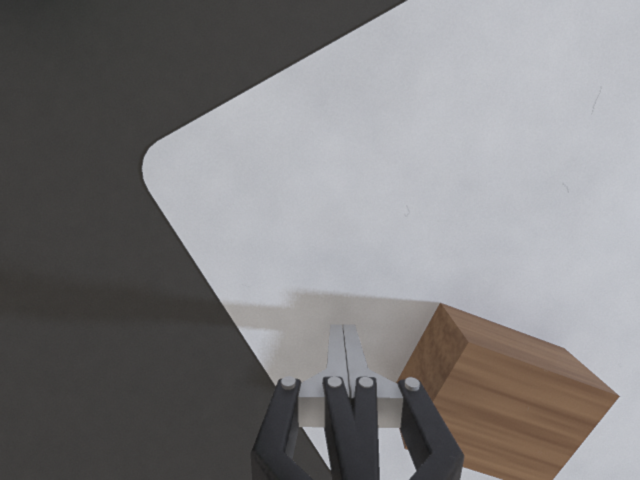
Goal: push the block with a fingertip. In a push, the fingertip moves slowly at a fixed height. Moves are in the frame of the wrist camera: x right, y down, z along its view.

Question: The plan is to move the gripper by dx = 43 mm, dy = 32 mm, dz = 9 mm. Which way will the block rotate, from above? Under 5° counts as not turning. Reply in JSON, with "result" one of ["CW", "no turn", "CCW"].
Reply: {"result": "CCW"}

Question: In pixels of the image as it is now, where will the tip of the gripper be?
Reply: (429, 397)
